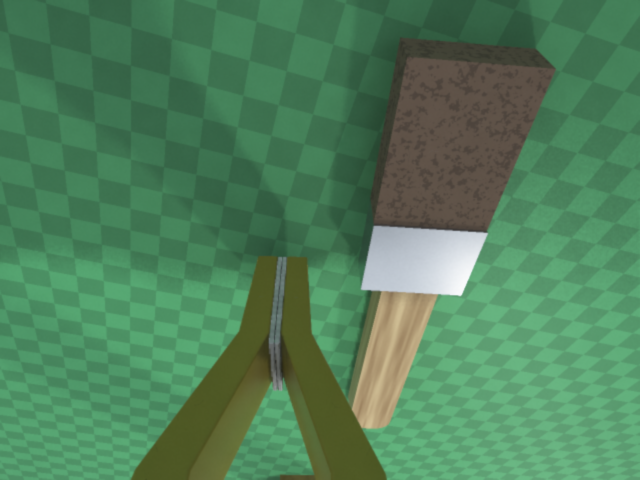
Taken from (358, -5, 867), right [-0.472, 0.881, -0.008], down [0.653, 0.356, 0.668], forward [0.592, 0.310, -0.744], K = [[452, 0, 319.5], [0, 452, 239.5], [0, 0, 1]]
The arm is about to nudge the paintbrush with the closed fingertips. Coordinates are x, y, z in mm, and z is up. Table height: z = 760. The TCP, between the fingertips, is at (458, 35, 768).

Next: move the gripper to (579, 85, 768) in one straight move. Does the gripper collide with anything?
No
